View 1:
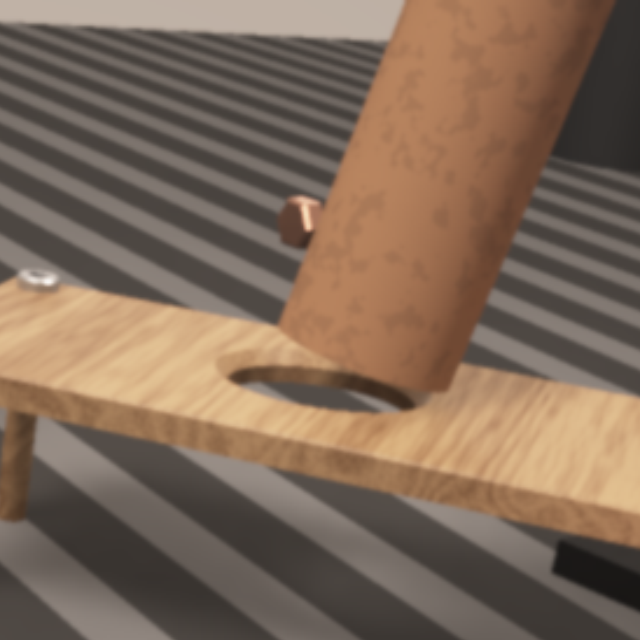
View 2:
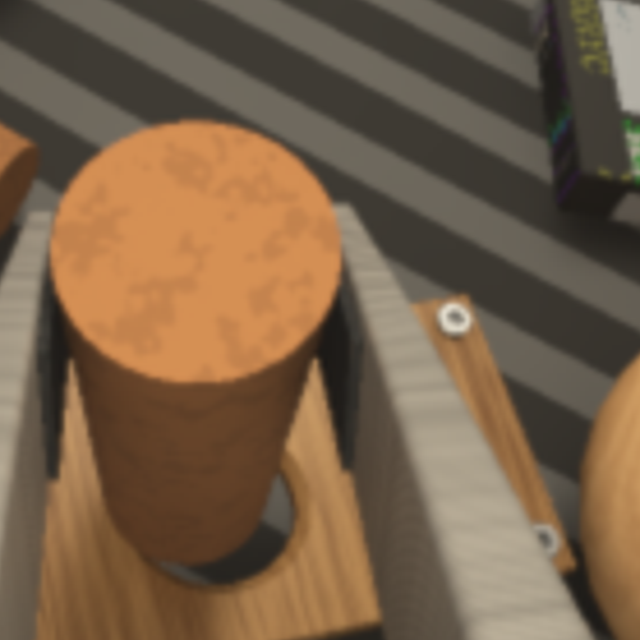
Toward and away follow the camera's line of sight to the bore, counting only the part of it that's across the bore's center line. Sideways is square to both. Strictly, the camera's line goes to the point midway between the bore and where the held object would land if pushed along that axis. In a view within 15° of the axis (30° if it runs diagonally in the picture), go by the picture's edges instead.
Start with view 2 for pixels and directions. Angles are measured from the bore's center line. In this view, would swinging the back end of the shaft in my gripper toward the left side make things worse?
Yes

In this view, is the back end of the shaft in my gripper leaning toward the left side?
Yes

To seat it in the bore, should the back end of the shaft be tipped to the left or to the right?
right

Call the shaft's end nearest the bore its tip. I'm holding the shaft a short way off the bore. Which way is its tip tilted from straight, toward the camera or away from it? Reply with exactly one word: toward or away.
away

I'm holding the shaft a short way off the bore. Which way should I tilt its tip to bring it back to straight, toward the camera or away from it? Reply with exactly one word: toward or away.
toward

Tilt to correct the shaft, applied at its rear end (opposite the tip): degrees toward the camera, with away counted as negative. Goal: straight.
-11°

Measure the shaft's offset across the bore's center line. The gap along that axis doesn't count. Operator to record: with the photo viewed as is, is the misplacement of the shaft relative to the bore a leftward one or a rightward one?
Leftward

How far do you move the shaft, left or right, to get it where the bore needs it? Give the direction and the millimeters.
5.2 mm right
